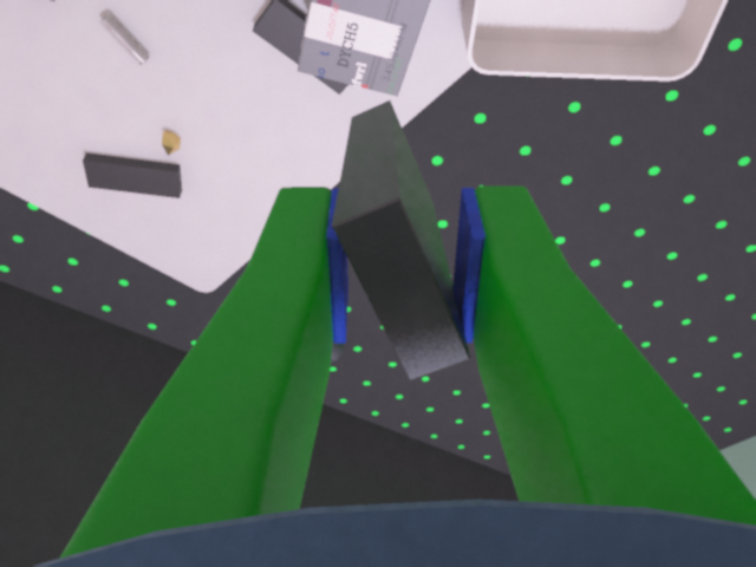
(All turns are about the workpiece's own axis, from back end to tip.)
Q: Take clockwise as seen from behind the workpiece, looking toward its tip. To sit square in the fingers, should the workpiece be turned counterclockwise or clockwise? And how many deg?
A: 23 degrees clockwise
